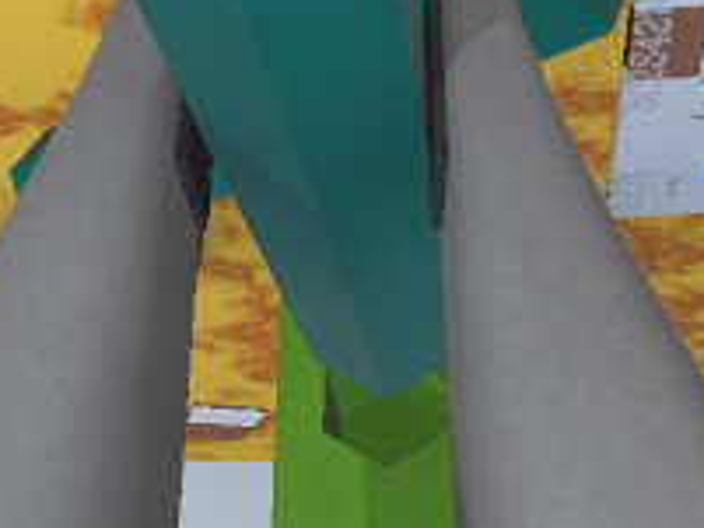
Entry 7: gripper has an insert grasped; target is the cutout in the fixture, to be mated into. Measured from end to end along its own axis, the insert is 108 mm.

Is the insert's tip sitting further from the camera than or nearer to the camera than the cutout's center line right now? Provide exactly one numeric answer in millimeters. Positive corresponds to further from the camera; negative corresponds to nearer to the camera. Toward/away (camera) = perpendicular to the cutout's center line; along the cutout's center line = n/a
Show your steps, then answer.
Tip at (386, 317), cutout at (386, 393)
Gap along the axis ≈ 33.2 mm
Pushed straight in, it lands at (395, 383)
Its miss has a component of 7.7 px further from the camera
Scale that way ≈ 5.99 px/mm
Offset = 7.7 / 5.99 = 1.3 mm
Answer: 1.3
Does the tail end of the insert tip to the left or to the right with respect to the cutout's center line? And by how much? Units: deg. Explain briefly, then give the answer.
Tip at (386, 317)
50 mm back along its center line: (341, 169)
If it were straight, that would be at (364, 165)
The difference has a component of 23.2 px to the left
At about 9.06 px/mm, that's 23.2 / 9.06 = 2.6 mm
Its tail end leans asin(2.6 / 50) = 3° that way, so its tip points to the right
Answer: Left, 3°
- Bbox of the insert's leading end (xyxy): [315, 244, 458, 396]
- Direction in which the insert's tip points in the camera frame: [0.12, 0.54, 0.83]
